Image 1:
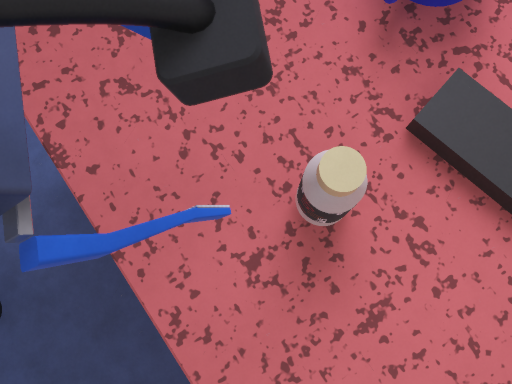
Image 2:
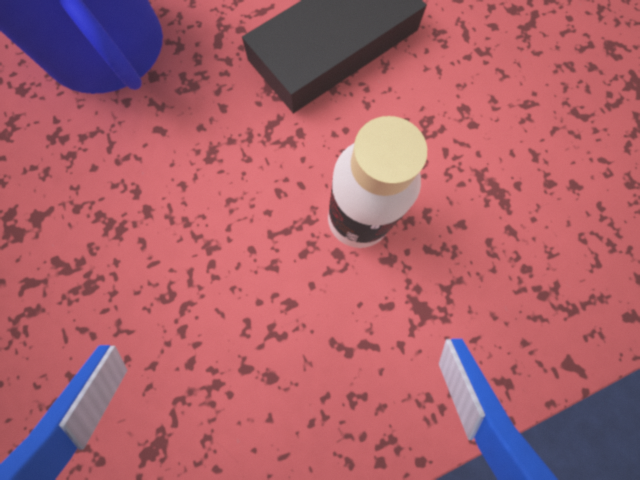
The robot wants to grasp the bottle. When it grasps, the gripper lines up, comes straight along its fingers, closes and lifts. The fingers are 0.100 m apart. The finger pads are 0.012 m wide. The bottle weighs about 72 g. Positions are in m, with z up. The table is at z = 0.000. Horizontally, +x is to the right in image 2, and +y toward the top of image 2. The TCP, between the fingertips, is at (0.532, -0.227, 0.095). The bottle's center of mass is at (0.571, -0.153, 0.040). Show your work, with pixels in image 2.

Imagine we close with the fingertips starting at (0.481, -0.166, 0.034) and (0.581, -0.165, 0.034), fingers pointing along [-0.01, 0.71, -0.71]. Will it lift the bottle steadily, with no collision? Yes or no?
Open fingertips: (202, 221) and (387, 219)
Their height above the table: 0.034 m
Way in: a finger hits the bottle at (394, 222).
Answer: No
